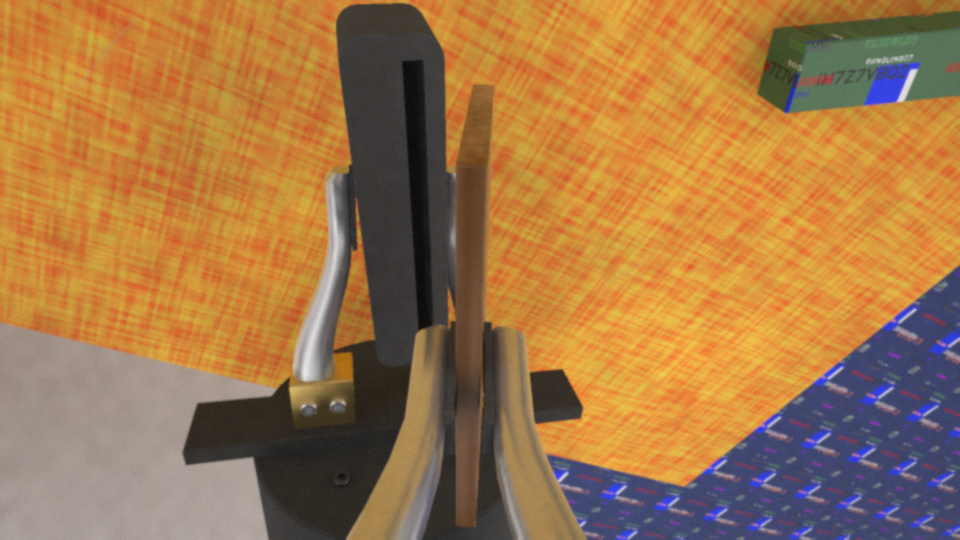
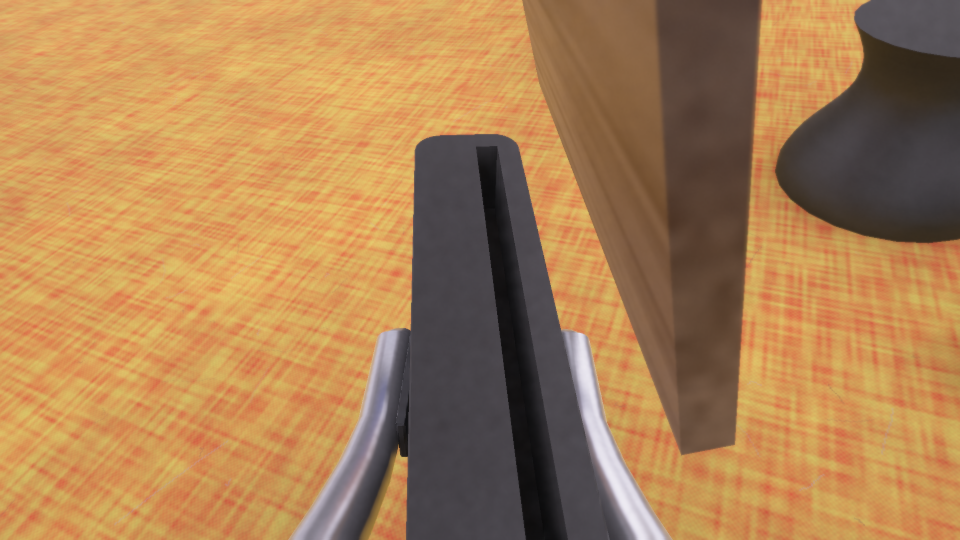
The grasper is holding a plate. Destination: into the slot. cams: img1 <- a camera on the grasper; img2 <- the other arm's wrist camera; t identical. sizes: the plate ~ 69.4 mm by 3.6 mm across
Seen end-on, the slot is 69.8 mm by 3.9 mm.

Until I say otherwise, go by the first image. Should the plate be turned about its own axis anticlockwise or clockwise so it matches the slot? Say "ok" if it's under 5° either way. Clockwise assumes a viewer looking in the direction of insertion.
ok
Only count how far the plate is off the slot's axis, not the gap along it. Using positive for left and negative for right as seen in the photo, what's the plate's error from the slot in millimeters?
-9.4 mm
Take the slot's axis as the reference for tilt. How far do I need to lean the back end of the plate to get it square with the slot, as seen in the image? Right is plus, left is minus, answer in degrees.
14°
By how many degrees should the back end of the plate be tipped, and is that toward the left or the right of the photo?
14°, toward the right.
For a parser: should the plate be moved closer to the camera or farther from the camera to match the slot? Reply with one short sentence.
It should be moved closer to the camera.
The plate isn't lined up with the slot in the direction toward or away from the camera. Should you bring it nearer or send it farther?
Nearer
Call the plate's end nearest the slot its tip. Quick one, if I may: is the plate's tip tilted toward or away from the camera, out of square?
Away
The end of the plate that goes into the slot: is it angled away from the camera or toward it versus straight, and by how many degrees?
Away from the camera, 9°
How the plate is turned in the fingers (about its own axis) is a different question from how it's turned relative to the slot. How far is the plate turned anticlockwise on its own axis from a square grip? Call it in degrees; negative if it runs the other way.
0
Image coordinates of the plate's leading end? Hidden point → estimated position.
(479, 259)
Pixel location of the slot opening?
(420, 222)
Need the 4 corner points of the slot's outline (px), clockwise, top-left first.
(401, 60), (423, 59), (433, 333), (418, 336)
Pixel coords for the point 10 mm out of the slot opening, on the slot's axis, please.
(427, 248)
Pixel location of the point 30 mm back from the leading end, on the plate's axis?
(470, 361)
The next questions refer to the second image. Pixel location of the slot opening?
(507, 282)
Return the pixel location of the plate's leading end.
(595, 189)
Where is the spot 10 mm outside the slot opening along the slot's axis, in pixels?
(511, 226)
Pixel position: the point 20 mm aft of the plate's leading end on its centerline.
(568, 15)
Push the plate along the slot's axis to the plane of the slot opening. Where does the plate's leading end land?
(577, 280)
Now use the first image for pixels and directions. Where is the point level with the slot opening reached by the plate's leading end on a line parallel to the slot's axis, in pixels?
(463, 219)
